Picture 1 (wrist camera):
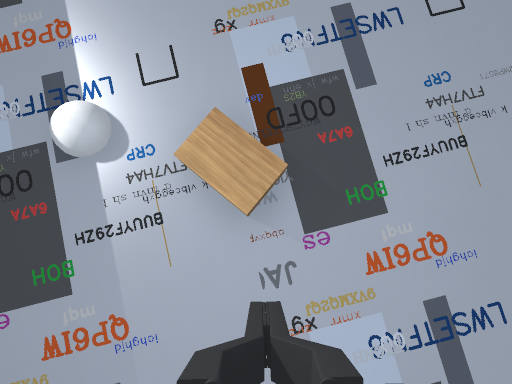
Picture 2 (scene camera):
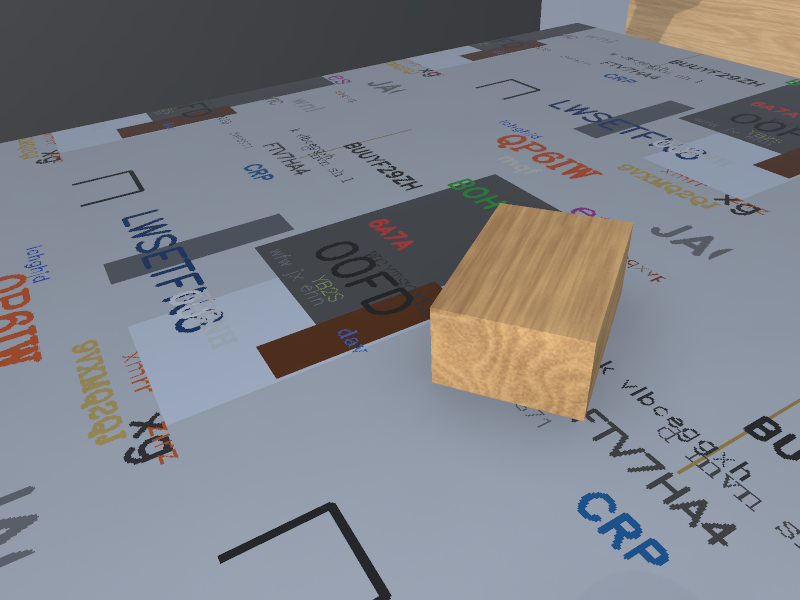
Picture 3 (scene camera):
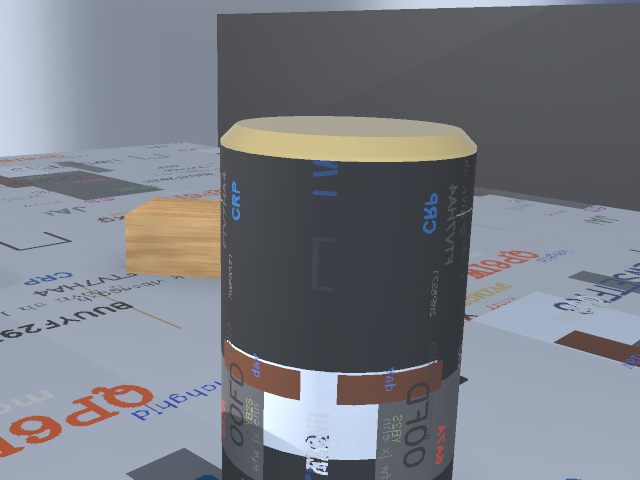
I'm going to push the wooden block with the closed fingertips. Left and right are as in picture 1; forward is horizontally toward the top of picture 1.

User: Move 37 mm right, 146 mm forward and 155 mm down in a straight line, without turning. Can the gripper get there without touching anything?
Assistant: Yes.
